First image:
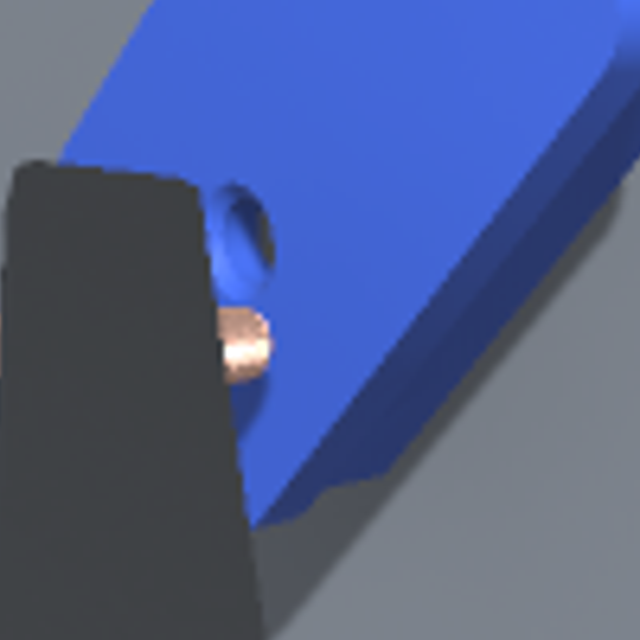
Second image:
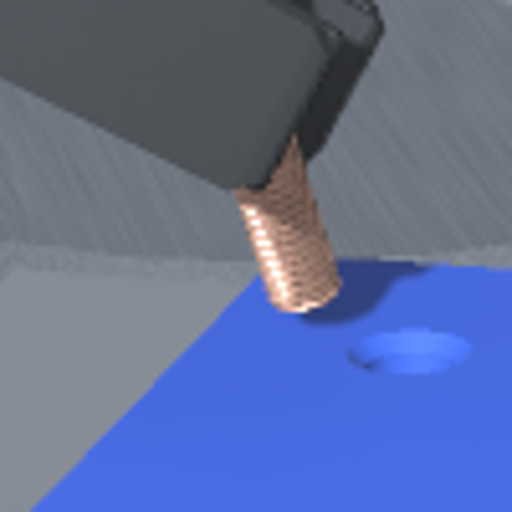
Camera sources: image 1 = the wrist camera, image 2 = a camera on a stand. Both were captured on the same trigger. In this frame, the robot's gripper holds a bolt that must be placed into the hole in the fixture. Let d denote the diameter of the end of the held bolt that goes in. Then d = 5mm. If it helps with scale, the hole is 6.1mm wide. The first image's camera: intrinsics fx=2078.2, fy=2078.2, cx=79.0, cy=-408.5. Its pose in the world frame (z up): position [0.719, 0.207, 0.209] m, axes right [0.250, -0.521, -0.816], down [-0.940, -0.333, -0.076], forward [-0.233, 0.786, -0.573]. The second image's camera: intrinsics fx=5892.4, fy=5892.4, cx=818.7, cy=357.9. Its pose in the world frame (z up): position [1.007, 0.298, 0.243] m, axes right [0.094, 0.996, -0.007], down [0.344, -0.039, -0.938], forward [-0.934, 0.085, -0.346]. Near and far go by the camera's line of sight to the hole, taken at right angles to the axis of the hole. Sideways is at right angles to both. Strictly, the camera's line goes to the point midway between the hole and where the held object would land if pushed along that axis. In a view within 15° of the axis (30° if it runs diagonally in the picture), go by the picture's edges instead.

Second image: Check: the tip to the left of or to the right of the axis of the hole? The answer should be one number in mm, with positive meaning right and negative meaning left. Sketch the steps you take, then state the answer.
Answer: Tip at [306, 292], hole at [409, 352]
Gap along the axis ≈ 3.3 mm
Pushed straight in, it lands at [308, 339]
Its miss has a component of 101.2 px left
Scale that way ≈ 15.22 px/mm
Offset = 101.2 / 15.22 = 6.6 mm
Final answer: -6.6
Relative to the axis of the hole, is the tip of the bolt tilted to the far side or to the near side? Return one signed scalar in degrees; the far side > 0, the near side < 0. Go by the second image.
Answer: 13
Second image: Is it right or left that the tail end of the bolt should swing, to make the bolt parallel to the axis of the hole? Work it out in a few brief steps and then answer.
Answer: Tip at [306, 292]
10 mm back along its center line: [265, 166]
If it were straight, that would be at [300, 148]
The difference has a component of 34.9 px left
At about 15.41 px/mm, that's 34.9 / 15.41 = 2.3 mm
Its tail end leans asin(2.3 / 10) = 13° that way, so its tip points right
Final answer: Right
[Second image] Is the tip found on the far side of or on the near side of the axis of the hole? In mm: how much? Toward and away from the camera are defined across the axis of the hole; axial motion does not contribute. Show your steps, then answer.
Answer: The second image: tip at [306, 292], hole at [409, 352]
The first image: tip at [243, 342], hole at [237, 242]
Let g be the gap along the axis, d the offset away from the second image's camera, and s the offset to the right in the second image
s ≈ -6.6 mm
In the second image it looks 4.2 mm out along the axis: 0.94 g + 0.34 d = 4.2
In the first image it looks 6.6 mm across the axis (down is positive): 0.78 d - 0.63 s = 6.6
Solving: g = 3.3 mm, d = 3.1 mm
Final answer: 3.1 mm to the far side
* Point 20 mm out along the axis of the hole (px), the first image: [6, 273]
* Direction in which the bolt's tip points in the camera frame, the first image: [0.60, 0.19, 0.77]
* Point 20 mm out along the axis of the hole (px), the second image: [400, 61]
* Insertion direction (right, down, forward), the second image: [0.01, 0.94, 0.35]
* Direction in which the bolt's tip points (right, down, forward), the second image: [0.21, 0.81, 0.55]
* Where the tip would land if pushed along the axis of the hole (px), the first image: [279, 336]
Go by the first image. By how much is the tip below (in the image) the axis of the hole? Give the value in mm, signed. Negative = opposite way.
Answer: 6.7
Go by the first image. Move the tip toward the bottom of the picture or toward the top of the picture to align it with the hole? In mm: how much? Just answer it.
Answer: 6.7 mm up
